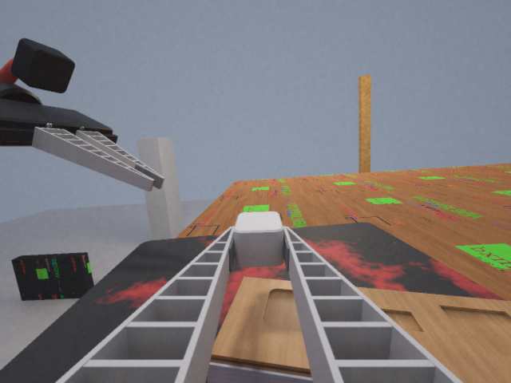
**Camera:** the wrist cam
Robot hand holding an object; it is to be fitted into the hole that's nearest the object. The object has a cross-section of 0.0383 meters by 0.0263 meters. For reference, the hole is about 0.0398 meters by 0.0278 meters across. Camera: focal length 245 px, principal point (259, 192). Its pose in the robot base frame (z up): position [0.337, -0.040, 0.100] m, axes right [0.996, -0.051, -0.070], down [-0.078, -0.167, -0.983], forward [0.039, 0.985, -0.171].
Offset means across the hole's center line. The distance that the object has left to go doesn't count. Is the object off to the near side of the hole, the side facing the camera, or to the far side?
near
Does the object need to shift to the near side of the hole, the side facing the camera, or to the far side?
far
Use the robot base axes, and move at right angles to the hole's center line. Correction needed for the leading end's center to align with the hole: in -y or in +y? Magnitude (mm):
3.9 mm +y
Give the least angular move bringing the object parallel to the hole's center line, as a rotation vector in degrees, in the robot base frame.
[0, 2, 0]
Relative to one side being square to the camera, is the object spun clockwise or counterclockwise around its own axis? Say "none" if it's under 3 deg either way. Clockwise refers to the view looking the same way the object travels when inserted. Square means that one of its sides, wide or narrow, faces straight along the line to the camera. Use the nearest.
none
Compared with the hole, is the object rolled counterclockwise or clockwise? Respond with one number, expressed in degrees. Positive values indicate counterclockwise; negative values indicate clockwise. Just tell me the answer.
10
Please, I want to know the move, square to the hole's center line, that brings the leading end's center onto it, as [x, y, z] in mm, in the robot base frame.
[18.5, 3.9, -1.2]
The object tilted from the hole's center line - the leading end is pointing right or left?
Right
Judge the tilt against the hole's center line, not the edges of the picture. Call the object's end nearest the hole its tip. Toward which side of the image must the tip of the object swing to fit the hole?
Left
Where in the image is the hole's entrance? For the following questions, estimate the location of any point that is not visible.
(287, 307)
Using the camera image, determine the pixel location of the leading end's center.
(259, 252)
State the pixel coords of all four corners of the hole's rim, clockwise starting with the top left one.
(270, 287), (309, 291), (310, 332), (261, 326)
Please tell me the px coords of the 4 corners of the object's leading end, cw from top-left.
(241, 241), (277, 240), (283, 266), (236, 267)
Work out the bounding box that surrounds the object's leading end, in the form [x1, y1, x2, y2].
[236, 240, 283, 267]
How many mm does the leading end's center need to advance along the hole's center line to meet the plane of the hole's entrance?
39.7 mm
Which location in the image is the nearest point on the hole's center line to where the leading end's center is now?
(289, 249)
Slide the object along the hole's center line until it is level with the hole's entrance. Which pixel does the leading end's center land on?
(259, 312)
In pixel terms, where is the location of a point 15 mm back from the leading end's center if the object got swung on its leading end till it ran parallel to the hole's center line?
(259, 228)
